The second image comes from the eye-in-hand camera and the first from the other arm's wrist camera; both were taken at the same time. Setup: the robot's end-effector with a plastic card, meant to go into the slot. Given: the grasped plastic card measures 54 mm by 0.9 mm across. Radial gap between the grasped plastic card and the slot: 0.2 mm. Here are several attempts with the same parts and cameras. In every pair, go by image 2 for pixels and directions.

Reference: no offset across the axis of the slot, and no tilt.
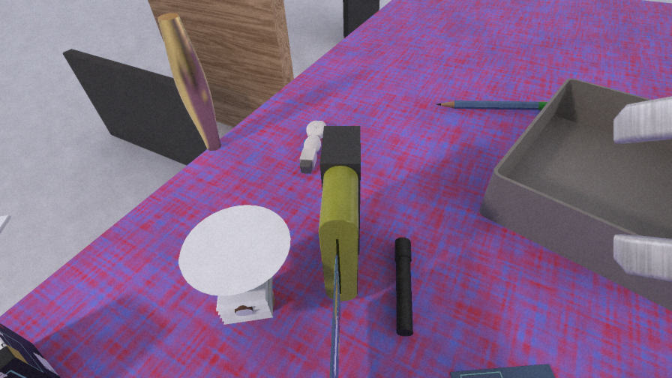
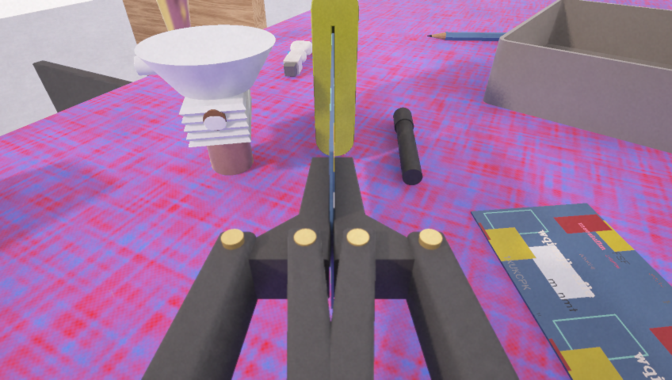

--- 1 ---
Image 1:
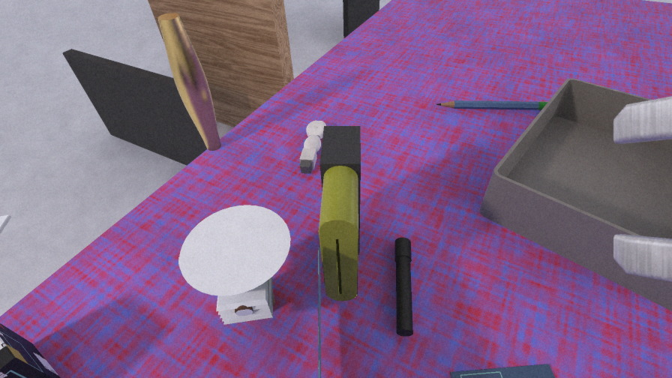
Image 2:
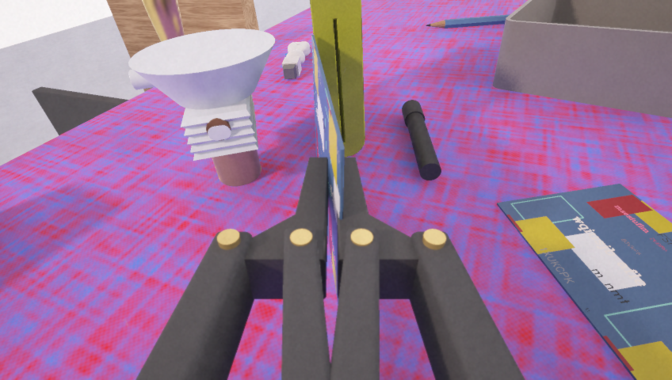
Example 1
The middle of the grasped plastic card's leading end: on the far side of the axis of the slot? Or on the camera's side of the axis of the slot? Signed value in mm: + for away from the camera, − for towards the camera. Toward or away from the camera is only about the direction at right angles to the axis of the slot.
4.5

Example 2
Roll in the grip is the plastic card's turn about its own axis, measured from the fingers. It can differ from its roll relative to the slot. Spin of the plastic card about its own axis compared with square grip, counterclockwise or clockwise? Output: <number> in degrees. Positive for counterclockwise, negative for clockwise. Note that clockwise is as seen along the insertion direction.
0.0

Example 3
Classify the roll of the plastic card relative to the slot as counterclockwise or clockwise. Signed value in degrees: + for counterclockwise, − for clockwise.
-4.3

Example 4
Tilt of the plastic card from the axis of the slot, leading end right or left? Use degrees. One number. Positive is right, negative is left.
-4.4
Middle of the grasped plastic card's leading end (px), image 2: (315, 100)
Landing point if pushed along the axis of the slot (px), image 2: (315, 99)
